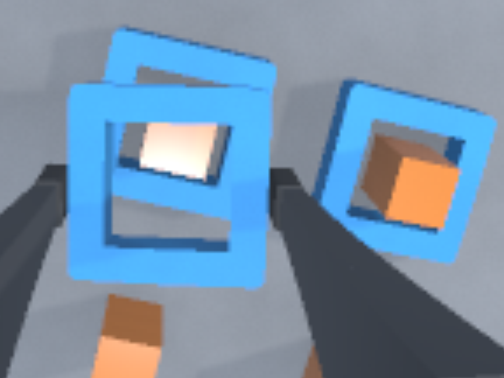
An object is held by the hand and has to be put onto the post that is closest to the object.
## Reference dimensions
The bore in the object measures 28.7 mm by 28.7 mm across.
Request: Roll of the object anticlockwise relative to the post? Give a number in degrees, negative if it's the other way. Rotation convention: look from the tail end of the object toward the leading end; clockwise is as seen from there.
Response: 12
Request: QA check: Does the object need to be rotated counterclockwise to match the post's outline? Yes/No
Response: No
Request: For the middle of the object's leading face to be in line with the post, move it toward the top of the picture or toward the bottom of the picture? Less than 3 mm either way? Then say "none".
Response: Up
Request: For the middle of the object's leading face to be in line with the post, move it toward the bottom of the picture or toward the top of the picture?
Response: Up
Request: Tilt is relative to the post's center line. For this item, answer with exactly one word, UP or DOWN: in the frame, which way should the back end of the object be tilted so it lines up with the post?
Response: DOWN
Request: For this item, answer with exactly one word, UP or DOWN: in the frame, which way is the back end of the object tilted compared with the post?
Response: UP
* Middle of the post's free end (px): (179, 140)
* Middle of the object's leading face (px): (172, 179)
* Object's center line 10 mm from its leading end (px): (168, 185)
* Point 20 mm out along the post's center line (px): (179, 159)
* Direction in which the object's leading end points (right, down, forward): [0.09, -0.07, 0.99]
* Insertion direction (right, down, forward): [0.01, -0.18, 0.98]
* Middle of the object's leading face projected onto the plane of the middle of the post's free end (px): (172, 167)
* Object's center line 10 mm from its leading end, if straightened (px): (172, 190)
